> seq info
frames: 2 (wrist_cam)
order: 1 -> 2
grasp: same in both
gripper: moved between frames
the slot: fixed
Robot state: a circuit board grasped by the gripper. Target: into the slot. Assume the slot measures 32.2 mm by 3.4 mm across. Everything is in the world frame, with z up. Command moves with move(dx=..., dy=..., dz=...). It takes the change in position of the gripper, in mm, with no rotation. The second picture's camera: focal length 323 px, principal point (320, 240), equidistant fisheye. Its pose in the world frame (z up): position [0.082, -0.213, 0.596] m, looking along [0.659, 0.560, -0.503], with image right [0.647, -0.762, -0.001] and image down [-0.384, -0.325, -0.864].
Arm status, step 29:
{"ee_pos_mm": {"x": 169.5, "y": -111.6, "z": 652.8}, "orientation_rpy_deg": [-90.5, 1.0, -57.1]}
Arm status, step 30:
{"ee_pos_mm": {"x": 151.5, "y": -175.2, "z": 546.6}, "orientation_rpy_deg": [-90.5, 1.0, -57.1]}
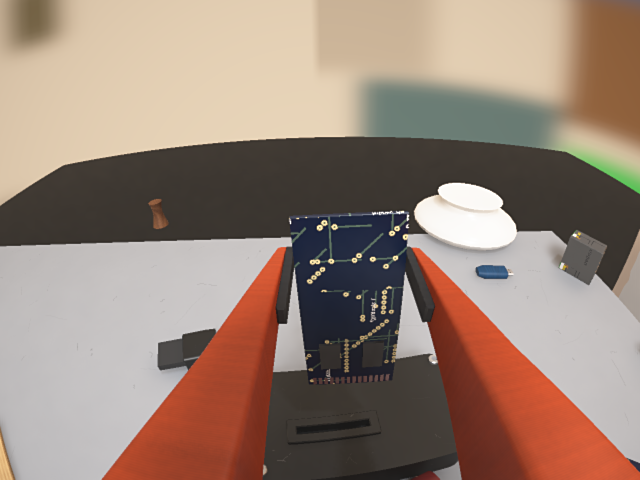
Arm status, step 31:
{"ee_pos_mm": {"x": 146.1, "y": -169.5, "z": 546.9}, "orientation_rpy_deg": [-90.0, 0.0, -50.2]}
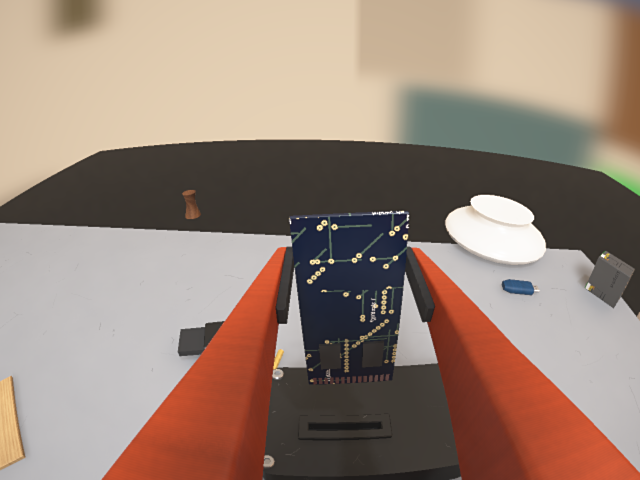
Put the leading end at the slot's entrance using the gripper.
move(dx=-1.3, dy=-1.0, dz=-33.6)
